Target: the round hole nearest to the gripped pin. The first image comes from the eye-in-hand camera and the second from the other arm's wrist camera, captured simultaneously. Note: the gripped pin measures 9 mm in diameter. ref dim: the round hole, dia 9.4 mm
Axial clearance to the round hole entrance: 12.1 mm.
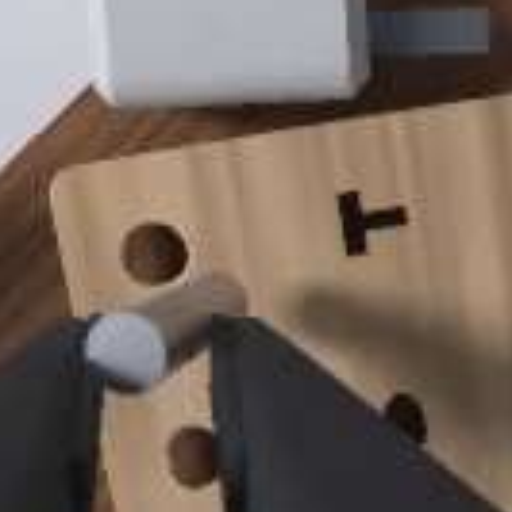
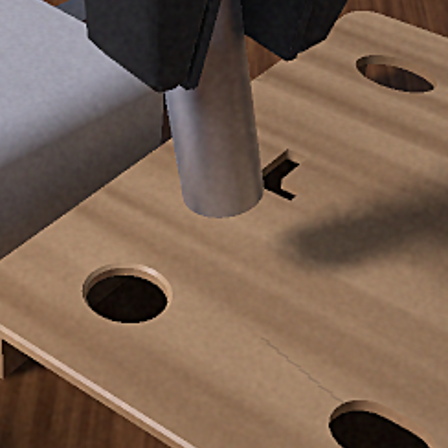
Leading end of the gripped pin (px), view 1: (216, 304)
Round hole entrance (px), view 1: (155, 255)
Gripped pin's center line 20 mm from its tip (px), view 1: (174, 327)
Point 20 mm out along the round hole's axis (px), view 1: (134, 288)
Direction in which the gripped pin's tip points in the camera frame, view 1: [0.31, -0.11, 0.94]
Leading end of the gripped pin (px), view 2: (222, 191)
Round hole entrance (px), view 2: (127, 292)
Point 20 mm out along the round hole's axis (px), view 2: (135, 147)
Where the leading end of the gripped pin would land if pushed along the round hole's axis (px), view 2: (214, 274)
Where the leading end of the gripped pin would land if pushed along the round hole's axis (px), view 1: (224, 283)

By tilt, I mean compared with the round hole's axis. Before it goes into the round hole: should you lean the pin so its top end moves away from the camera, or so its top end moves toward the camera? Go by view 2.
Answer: away

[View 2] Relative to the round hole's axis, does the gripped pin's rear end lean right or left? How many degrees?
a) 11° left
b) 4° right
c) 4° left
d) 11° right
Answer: a

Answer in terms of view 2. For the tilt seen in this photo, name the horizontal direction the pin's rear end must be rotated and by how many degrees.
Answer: Right, 11°

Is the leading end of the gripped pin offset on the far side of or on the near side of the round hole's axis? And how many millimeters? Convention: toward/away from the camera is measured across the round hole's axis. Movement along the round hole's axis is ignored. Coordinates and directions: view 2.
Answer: Far side, 4 mm

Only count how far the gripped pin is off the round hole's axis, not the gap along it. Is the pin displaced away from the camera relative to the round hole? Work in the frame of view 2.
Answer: Yes

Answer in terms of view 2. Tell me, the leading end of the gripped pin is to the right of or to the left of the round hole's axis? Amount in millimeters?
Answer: Right, 10 mm

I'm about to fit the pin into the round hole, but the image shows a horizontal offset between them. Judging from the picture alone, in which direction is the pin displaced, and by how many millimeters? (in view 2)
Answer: Right, 10 mm.

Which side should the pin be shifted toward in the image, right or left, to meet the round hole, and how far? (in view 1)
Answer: Left, 10 mm

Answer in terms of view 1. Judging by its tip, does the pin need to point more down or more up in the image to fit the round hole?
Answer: up

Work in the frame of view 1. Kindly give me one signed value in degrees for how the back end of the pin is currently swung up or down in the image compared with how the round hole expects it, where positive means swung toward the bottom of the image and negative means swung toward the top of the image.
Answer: -6°

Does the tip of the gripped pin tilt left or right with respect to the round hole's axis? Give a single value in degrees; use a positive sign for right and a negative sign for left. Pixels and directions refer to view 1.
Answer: +10

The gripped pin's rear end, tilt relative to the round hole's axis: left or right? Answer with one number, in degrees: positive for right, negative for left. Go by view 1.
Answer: -10
